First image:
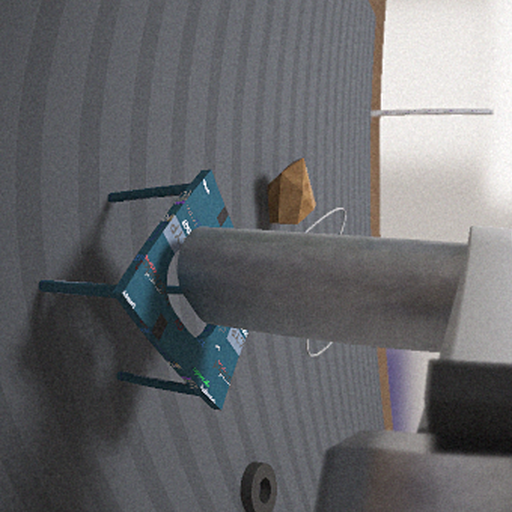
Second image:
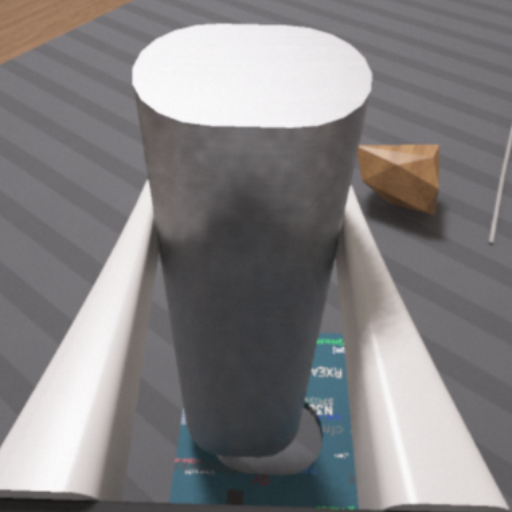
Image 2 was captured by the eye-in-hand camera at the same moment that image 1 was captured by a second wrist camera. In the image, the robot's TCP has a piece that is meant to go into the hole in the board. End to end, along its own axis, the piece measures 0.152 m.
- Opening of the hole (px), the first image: (196, 293)
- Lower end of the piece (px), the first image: (207, 276)
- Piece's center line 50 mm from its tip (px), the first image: (320, 288)
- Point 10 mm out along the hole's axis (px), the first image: (214, 294)
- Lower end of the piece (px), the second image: (242, 413)
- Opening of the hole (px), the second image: (266, 431)
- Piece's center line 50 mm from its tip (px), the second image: (244, 347)
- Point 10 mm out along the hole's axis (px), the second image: (266, 418)
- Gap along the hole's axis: 10 mm
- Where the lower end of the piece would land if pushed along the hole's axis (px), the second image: (243, 425)
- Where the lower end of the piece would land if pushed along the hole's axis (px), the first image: (188, 276)
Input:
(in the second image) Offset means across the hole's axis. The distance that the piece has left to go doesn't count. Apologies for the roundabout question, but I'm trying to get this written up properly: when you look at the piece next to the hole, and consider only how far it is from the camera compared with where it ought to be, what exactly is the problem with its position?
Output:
It's too far from the camera
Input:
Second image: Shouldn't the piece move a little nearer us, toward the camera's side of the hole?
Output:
Yes
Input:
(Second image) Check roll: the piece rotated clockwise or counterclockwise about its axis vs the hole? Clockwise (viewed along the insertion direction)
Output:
Counterclockwise
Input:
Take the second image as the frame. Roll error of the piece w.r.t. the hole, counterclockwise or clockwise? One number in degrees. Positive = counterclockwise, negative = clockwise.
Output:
+2.4
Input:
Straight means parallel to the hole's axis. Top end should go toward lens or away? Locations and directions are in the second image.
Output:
away
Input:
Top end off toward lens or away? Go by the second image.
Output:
toward
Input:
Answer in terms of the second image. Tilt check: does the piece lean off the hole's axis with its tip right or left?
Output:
Left
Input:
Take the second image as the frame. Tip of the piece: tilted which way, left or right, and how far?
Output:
1.7° to the left
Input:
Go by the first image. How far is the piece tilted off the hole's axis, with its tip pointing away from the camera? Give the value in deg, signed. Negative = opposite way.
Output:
+1.2
